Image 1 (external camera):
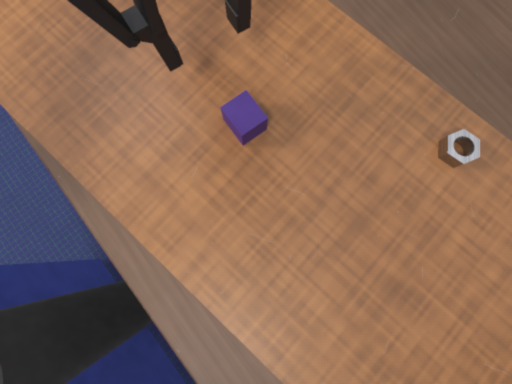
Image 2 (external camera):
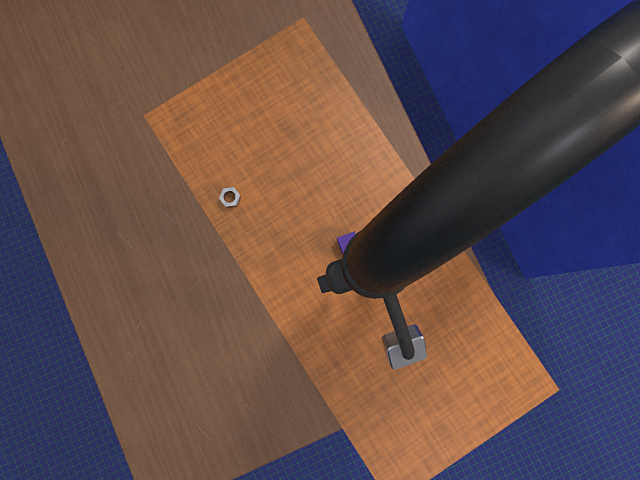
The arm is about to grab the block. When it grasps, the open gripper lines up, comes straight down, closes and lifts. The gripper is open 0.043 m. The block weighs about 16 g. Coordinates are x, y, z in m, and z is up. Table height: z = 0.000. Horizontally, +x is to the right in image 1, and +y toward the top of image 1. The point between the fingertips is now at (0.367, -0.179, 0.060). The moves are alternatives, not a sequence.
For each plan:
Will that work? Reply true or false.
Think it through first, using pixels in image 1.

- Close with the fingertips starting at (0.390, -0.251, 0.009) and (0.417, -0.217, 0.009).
Open fingertips: (240, 161) and (273, 122)
Their height above the table: 0.009 m
Way in: clear.
The fingers overlap it by 0.015 m from their tips.
They meet a corner or a slope.
That's too steep for friction to hold.
Answer: false

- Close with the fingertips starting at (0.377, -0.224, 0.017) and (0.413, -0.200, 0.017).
Open fingertips: (224, 126) and (269, 98)
Their height above the table: 0.017 m
Way in: clear.
The fingers overlap it by 0.006 m from their tips.
Width at the pads: 0.025 m
Once gripped, the pads press on it head-on.
Weight: about 16 g
Center of mass: (244, 118), 0.001 m horizontally from the middle of where it's gripped
The pads can hold that.
Answer: true

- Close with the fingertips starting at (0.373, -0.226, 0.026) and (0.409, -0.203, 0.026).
Open fingertips: (218, 124) and (265, 96)
Their height above the table: 0.026 m
Way in: clear.
Between the pads: nothing. They close 0.002 m short of it.
Answer: false
